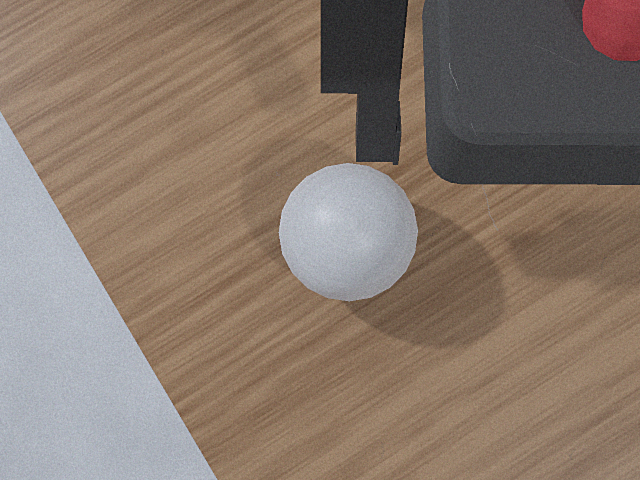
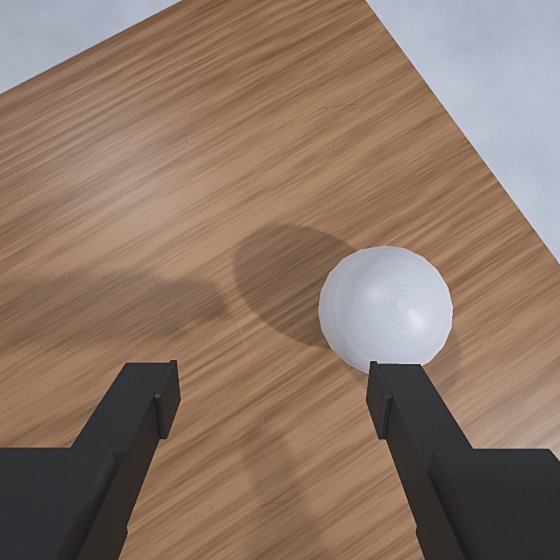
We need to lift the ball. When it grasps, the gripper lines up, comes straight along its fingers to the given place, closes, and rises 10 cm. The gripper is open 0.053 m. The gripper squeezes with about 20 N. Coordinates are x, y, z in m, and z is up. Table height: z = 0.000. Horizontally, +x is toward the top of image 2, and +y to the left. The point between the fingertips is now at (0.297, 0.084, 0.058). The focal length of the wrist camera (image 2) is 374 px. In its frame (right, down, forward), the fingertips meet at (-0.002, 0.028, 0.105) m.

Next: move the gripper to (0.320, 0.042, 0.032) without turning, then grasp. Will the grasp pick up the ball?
Yes

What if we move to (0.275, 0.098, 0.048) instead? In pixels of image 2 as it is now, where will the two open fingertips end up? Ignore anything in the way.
(135, 451) and (312, 452)
